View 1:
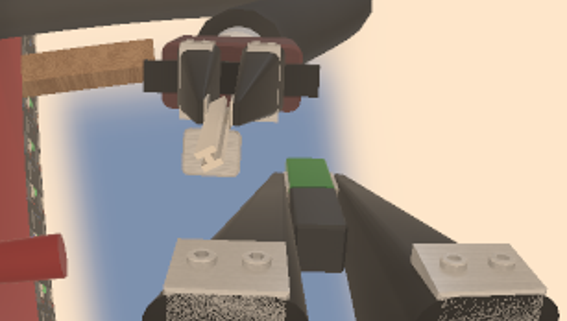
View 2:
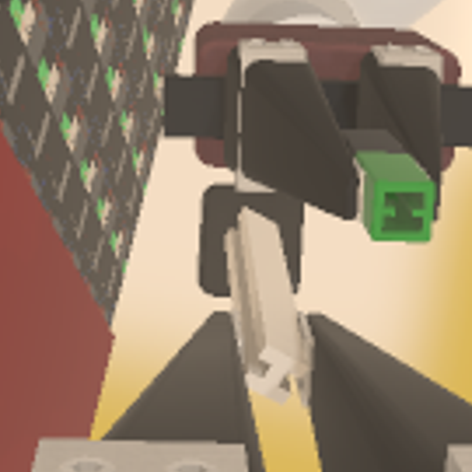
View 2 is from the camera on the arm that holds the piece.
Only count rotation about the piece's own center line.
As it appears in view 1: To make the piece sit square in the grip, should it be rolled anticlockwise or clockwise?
Clockwise
